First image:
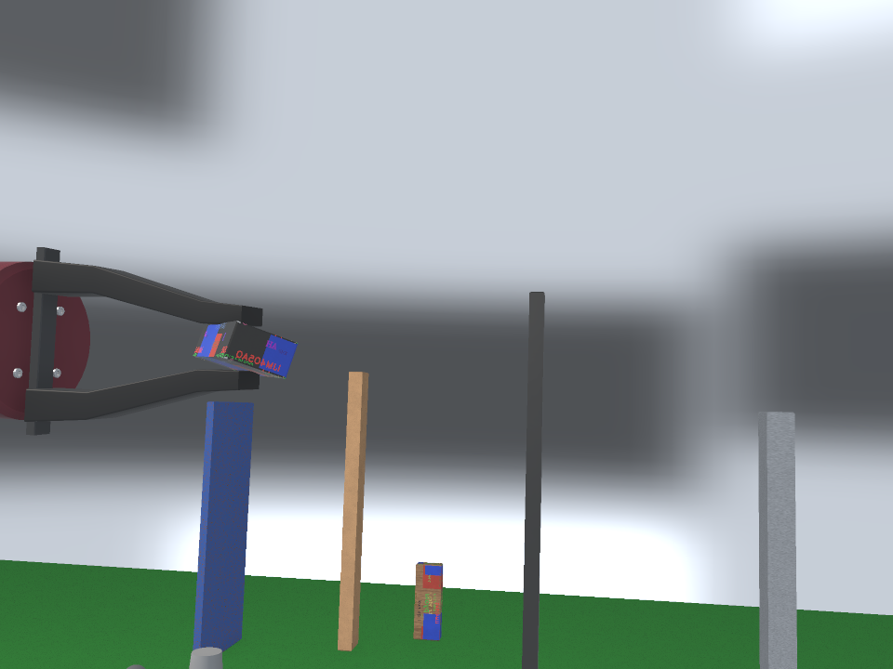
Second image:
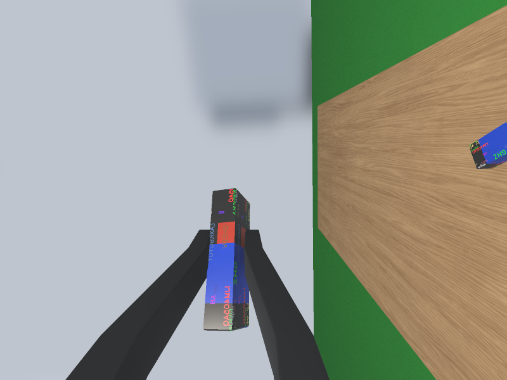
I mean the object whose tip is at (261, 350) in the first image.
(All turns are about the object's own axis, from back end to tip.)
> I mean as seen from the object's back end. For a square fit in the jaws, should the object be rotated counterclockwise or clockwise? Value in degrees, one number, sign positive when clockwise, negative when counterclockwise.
17

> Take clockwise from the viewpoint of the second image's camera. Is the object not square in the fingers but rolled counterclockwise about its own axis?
Yes

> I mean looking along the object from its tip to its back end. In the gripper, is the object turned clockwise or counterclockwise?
Clockwise
